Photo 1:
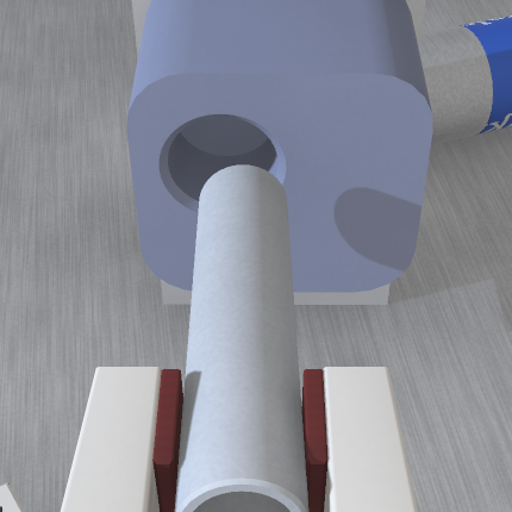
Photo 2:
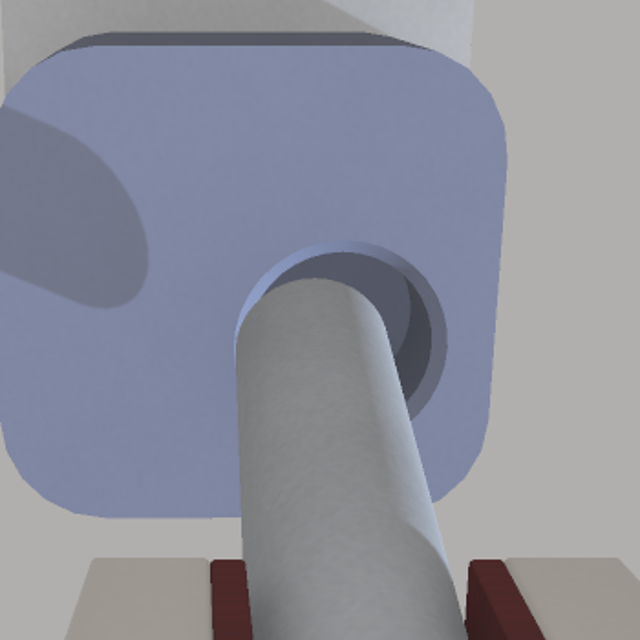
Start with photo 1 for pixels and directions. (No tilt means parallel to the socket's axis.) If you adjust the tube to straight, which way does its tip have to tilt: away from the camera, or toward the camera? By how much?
Toward the camera, 9 degrees

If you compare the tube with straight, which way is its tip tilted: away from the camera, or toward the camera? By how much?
Away from the camera, 9 degrees

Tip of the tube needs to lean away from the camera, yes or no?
No

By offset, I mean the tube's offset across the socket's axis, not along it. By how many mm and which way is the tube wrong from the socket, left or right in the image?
4.0 mm right

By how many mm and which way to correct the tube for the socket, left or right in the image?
4.0 mm left

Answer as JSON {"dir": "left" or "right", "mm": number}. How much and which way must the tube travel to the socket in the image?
{"dir": "left", "mm": 4.0}

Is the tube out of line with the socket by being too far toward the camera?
No

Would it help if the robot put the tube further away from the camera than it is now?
No

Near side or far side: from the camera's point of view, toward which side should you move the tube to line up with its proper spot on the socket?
Near side
